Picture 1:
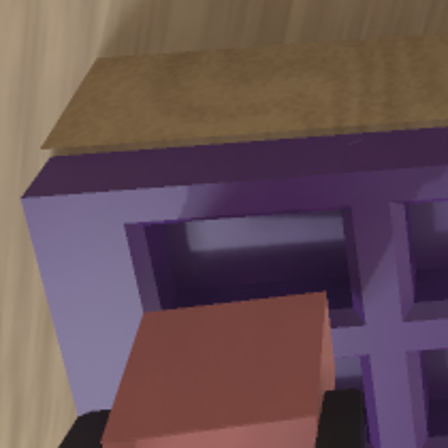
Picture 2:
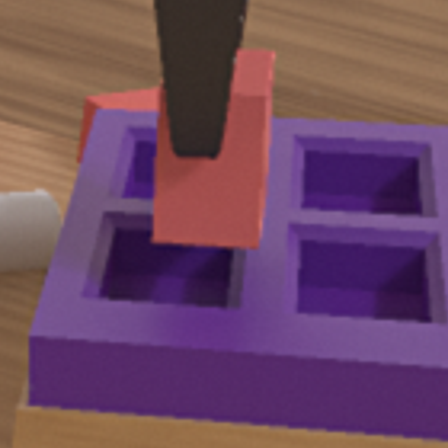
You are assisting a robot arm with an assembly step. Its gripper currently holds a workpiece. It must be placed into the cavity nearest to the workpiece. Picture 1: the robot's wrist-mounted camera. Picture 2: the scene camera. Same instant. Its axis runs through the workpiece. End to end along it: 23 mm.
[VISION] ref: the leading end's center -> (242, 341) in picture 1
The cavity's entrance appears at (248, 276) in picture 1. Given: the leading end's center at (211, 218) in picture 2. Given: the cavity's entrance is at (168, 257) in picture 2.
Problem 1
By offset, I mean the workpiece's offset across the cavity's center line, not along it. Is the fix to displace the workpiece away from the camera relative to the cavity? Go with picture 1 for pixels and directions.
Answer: No

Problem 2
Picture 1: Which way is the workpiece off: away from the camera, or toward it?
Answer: away

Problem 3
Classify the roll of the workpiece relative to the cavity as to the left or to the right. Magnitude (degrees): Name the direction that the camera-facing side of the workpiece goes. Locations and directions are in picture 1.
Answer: right, 1°

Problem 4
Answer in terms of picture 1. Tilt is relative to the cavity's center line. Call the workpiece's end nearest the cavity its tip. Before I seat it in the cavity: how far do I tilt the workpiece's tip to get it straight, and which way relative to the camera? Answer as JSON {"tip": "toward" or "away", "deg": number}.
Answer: {"tip": "toward", "deg": 2}

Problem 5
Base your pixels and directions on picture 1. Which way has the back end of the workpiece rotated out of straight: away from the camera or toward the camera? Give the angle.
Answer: Toward the camera, 2°

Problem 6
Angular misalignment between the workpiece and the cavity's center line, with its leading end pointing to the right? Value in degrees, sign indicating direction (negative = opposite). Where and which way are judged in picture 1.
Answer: -4

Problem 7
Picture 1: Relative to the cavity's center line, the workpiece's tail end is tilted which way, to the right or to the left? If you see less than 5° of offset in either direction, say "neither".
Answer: neither
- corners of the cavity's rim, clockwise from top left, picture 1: (139, 233), (339, 217), (352, 316), (160, 332)
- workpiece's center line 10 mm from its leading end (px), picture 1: (232, 393)
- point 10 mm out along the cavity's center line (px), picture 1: (234, 322)
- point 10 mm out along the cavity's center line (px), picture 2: (170, 196)
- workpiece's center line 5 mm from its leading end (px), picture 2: (212, 186)
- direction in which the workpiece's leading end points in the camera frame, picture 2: [0.01, 0.96, 0.29]
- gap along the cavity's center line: 7 mm
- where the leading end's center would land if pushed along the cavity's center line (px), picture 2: (209, 261)
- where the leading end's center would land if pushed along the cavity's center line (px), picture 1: (251, 308)

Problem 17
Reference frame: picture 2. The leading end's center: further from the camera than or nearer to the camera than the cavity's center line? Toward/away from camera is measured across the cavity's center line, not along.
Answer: nearer
